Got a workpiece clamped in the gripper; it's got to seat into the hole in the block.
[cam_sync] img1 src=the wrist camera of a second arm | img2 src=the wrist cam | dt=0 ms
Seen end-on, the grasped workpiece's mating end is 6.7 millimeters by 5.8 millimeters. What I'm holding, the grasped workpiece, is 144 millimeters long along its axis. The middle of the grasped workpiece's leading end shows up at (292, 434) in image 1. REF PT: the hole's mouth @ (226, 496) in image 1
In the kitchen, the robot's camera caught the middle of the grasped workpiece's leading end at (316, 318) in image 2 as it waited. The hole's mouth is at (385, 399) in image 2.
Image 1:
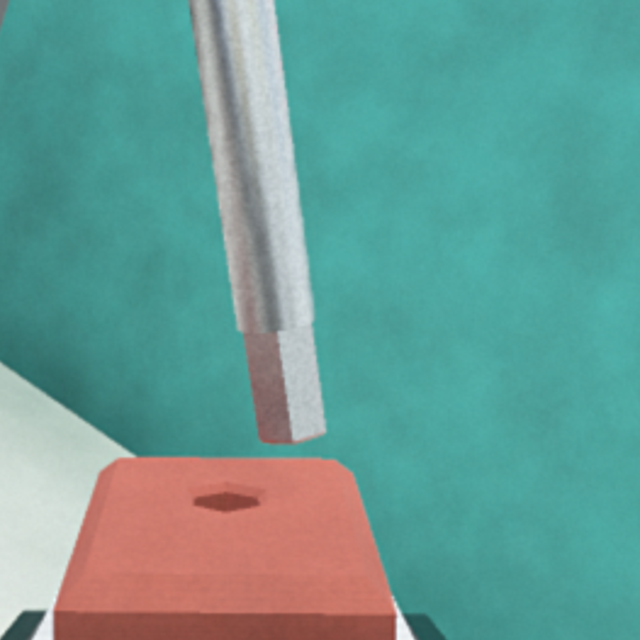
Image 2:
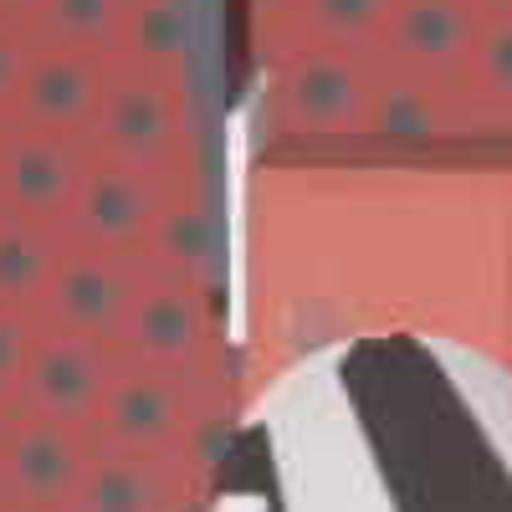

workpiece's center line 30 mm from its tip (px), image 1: (242, 81)
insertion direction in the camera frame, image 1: [-0.01, 0.97, 0.26]
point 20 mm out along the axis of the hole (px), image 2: (370, 449)
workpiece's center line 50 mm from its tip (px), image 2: (364, 432)
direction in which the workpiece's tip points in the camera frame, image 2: [-0.17, -0.07, 0.98]
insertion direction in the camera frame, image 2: [-0.01, -0.09, 1.00]
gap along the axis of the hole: 9.0 mm
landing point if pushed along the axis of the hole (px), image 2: (325, 300)
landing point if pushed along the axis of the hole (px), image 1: (289, 531)

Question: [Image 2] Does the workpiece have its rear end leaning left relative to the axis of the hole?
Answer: no

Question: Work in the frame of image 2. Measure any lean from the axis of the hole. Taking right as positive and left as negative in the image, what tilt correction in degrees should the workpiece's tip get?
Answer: 9°

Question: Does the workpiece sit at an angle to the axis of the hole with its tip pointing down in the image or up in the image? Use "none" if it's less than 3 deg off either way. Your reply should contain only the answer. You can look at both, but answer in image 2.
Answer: none

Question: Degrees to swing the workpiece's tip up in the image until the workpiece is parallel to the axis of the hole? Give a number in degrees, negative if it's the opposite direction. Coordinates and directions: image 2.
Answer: +1

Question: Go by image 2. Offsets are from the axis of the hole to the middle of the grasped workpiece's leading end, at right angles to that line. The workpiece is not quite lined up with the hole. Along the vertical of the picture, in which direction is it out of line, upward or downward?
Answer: Upward

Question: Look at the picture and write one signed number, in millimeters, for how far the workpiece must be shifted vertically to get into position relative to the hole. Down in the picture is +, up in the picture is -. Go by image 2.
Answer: +9.5 mm
